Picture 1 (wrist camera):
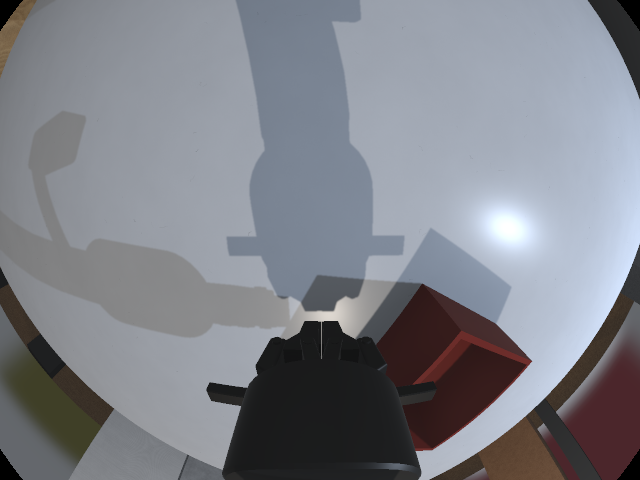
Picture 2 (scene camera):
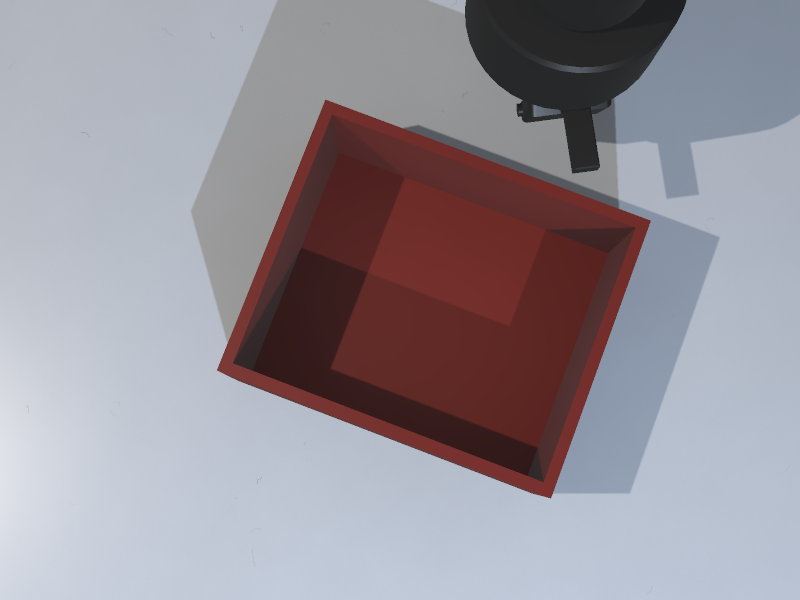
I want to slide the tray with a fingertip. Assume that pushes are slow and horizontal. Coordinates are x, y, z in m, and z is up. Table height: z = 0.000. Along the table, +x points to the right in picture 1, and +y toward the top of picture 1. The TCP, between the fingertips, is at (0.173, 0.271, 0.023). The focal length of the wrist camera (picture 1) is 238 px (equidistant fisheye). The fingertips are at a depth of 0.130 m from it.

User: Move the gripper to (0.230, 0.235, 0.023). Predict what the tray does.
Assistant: It slides along with almost no turn.

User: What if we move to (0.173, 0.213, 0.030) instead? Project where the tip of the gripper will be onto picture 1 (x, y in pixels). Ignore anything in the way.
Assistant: (321, 403)

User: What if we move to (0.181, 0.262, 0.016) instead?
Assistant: (333, 341)
